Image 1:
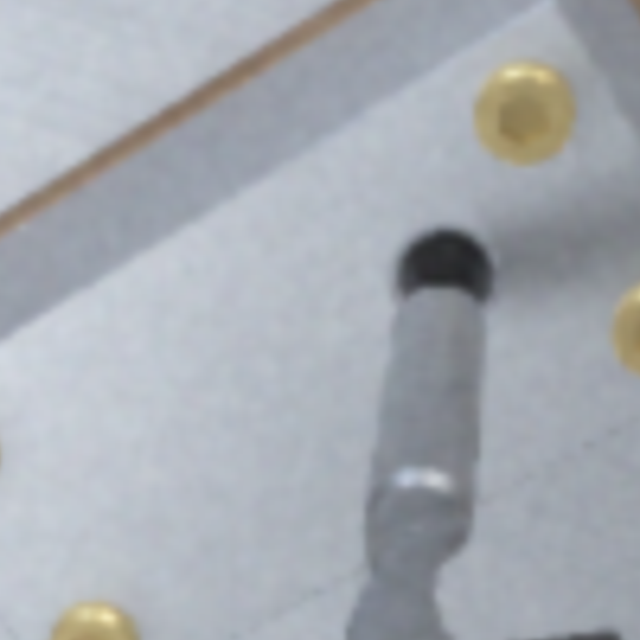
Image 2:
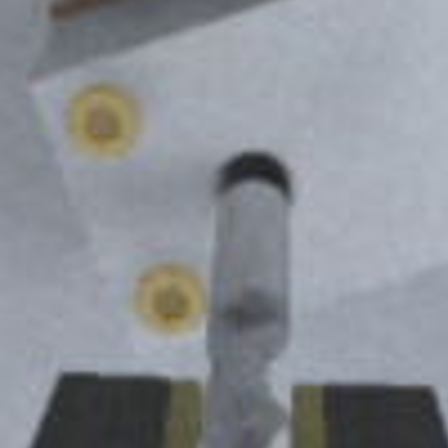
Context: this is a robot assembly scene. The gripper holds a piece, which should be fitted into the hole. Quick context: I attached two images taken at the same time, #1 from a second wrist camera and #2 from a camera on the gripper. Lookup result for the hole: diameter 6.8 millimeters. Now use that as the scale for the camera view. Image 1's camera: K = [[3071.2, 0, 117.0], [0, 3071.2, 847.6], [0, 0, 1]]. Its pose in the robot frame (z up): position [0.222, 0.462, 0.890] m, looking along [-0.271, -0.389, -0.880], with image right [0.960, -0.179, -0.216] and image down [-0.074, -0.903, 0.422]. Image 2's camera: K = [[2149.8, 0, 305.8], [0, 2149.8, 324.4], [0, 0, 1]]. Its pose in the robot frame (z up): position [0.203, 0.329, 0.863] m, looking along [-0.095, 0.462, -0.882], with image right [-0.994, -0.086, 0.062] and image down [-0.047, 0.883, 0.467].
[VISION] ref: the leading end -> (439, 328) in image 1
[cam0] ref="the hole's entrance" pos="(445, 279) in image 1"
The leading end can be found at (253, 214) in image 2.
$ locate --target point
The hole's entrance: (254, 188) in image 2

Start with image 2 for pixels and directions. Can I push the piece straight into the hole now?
Yes. It's lined up and straight, so slide it straight in.
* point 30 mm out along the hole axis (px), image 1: (423, 467)
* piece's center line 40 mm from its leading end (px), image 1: (408, 605)
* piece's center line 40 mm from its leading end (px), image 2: (247, 381)
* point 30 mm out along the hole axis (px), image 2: (251, 294)
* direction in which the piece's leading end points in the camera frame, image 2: [-0.01, -0.35, 0.94]
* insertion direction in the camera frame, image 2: [-0.02, -0.34, 0.94]
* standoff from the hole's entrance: 8.3 mm
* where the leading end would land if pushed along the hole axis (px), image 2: (254, 187)
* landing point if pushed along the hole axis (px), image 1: (445, 280)
